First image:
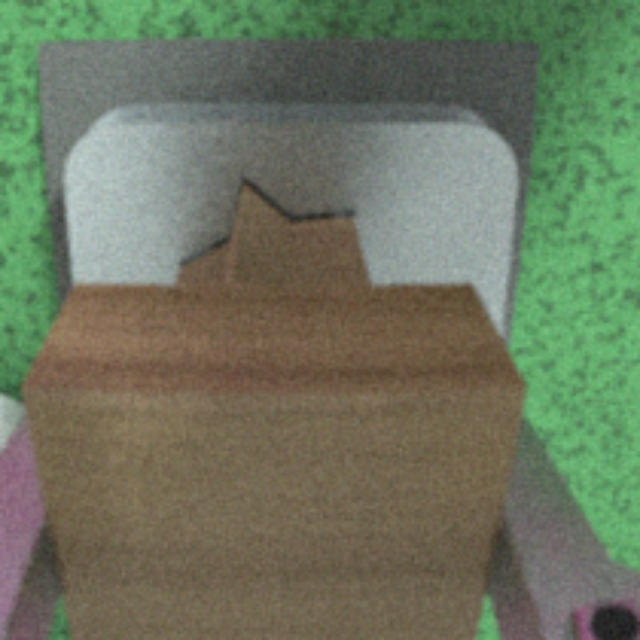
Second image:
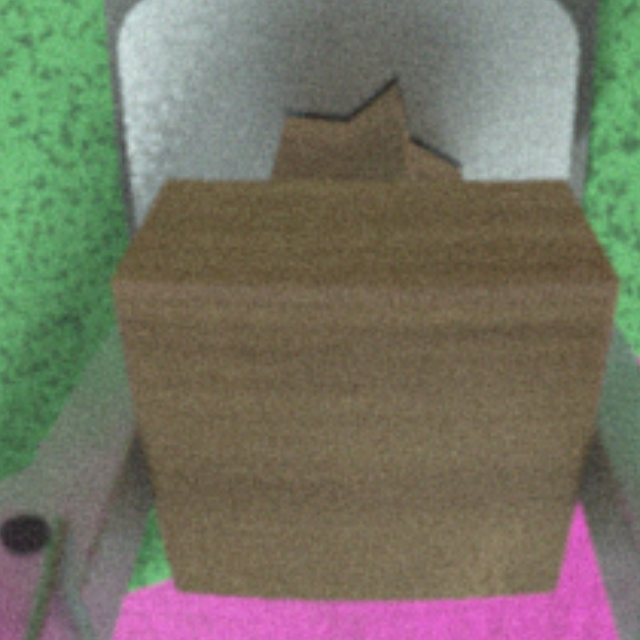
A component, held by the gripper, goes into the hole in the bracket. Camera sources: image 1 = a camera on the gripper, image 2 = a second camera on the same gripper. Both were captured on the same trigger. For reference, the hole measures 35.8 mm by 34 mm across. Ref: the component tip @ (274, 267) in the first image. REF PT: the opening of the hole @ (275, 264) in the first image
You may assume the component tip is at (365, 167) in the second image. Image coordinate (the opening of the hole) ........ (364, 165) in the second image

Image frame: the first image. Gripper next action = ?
It's lined up and straight, so slide it straight in.
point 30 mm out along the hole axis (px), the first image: (275, 343)
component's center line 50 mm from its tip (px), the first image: (274, 422)
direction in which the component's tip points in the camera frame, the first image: [0.00, -0.27, 0.96]
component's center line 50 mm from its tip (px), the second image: (365, 320)
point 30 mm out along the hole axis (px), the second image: (364, 242)
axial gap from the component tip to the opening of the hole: 1.2 mm
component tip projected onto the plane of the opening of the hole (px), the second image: (365, 165)
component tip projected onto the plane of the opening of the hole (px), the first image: (274, 264)
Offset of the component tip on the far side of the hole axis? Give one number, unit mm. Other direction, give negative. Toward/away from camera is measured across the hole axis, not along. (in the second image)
0.0
